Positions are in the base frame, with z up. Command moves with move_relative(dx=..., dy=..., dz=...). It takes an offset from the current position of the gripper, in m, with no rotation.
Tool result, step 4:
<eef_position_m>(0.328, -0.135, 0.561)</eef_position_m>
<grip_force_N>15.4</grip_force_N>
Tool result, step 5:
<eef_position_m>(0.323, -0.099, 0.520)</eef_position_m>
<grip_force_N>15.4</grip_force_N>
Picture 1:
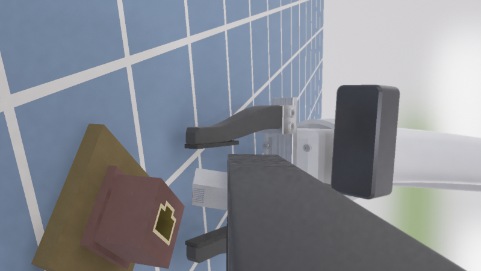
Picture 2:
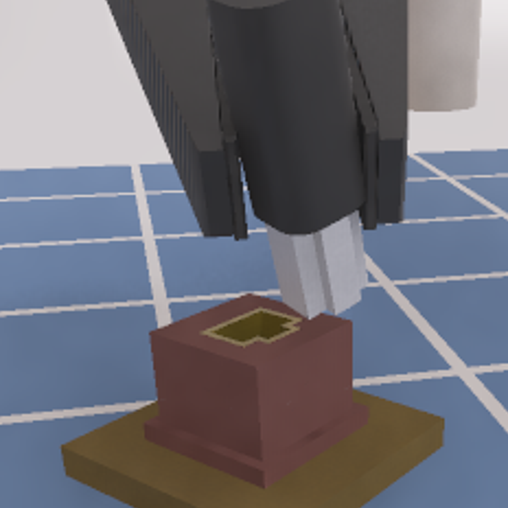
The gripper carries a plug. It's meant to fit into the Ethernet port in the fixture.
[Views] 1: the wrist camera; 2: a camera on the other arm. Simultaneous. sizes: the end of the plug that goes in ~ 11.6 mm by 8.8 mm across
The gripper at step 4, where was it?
(0.328, -0.135, 0.561)

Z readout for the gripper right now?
0.520 m
